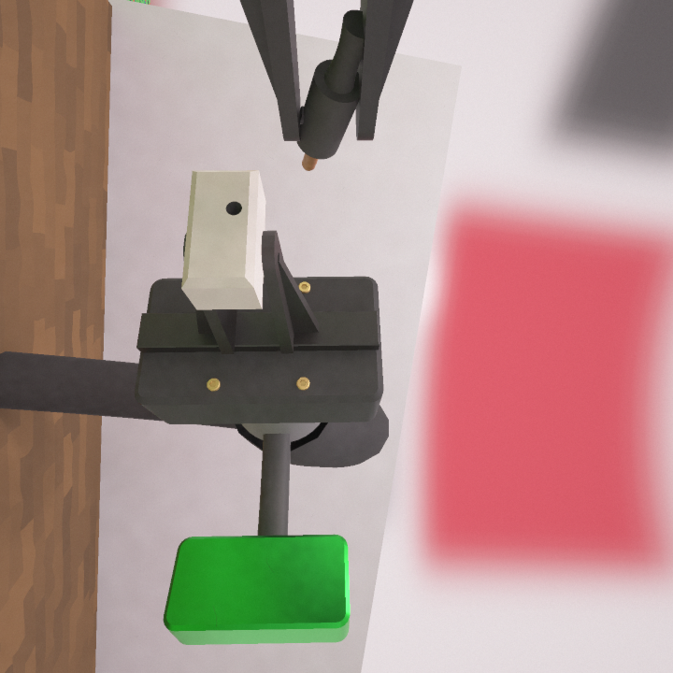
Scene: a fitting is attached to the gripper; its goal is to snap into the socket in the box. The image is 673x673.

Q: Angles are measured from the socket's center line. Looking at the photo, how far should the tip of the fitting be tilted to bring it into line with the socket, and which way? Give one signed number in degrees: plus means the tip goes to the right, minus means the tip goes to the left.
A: 15°
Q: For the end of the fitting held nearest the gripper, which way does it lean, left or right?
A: right
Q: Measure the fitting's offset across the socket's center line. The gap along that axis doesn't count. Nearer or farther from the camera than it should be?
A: farther
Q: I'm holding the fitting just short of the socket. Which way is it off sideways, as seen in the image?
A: Right.
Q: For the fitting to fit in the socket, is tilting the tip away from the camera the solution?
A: No
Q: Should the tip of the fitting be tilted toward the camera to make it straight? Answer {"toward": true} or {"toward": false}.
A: {"toward": true}
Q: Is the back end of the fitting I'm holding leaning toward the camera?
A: Yes.
